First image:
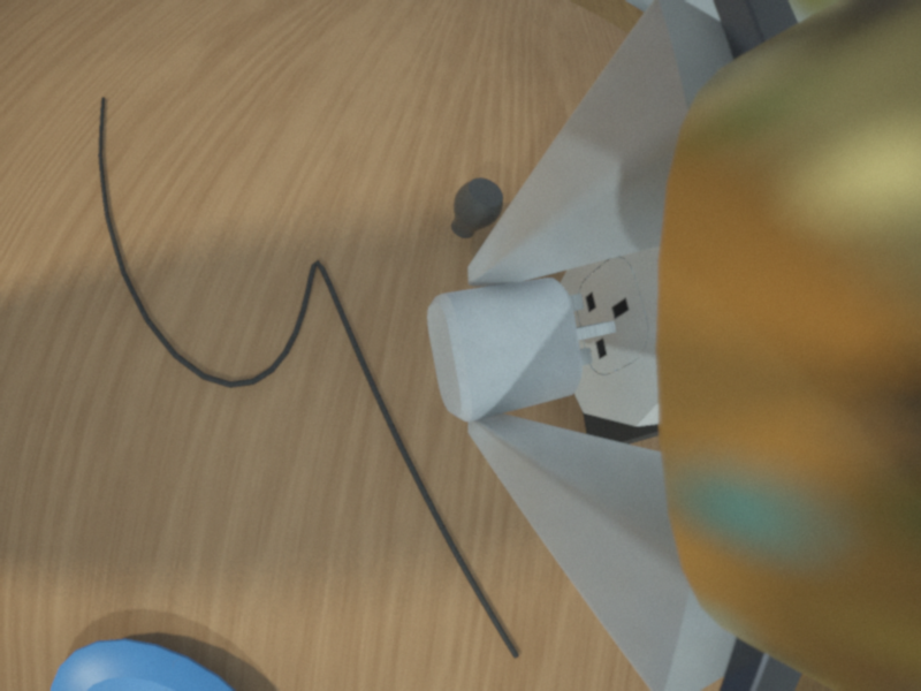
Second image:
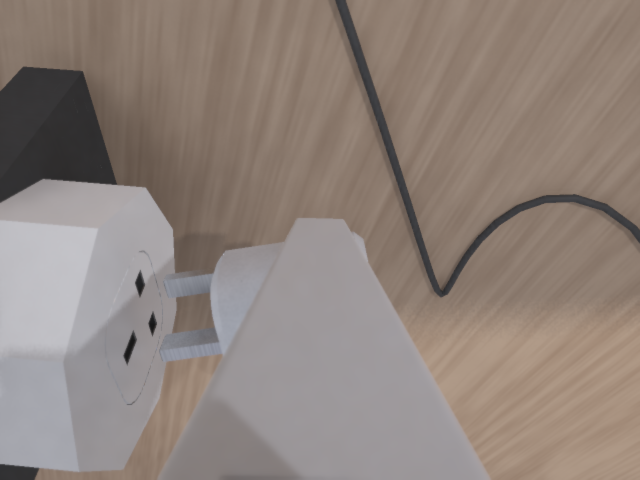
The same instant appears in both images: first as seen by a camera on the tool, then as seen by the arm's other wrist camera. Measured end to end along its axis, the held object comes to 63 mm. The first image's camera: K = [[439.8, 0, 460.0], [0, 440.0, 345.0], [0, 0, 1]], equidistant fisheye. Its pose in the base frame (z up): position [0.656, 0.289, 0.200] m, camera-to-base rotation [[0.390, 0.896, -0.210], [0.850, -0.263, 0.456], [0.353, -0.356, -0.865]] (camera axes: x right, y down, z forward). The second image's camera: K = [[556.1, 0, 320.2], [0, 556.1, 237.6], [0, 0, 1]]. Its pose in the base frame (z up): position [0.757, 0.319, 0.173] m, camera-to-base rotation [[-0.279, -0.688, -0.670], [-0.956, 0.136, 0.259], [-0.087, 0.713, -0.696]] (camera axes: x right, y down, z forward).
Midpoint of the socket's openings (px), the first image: [609, 316]
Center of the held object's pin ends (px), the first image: [598, 327]
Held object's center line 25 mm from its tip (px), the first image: [542, 339]
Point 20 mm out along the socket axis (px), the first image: [571, 312]
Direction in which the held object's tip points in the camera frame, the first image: [0.94, -0.18, 0.28]
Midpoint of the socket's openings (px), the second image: [137, 327]
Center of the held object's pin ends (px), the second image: [168, 333]
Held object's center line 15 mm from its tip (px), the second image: [217, 326]
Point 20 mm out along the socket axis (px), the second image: [198, 333]
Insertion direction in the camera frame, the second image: [-1.00, -0.08, 0.04]
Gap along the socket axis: 14 mm
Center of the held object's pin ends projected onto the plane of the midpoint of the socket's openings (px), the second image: [124, 329]
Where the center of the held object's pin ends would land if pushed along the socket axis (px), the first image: [623, 329]
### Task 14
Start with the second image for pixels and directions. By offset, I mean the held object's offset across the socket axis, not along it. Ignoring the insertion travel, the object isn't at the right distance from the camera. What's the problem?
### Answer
It's too close to the camera.
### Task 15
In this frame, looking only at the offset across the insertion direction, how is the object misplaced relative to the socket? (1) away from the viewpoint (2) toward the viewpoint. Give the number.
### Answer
2
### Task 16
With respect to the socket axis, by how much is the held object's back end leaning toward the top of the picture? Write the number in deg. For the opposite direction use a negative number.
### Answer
13
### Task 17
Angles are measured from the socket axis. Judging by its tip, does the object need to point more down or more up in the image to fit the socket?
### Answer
up
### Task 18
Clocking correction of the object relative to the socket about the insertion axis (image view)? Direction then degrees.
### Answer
CCW 20 deg
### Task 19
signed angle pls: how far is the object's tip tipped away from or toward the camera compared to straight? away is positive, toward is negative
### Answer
+3°
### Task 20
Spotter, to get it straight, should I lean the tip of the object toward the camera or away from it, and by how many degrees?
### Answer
Toward the camera, 3°
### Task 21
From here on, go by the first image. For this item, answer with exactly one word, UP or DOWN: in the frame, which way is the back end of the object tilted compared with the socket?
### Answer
DOWN
